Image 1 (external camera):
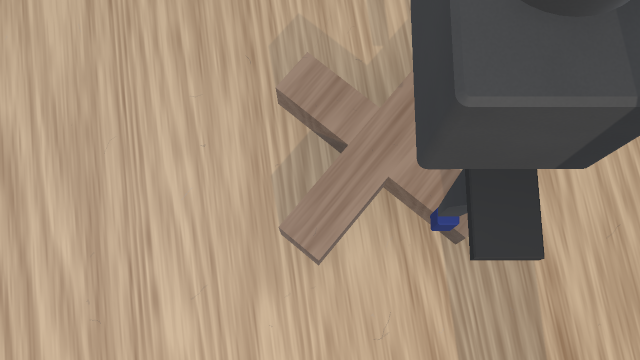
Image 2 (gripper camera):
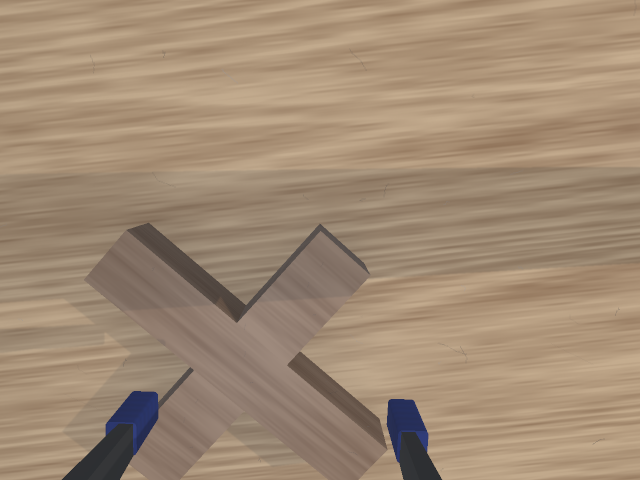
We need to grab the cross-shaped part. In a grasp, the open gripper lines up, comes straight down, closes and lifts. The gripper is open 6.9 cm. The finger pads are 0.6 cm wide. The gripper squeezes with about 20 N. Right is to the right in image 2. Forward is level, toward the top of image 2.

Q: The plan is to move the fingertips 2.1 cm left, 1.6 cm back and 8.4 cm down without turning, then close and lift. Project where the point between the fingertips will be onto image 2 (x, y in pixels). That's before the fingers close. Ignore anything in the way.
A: (246, 352)

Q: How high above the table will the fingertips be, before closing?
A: 1.1 cm

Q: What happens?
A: It's held firmly, and lifts cleanly.
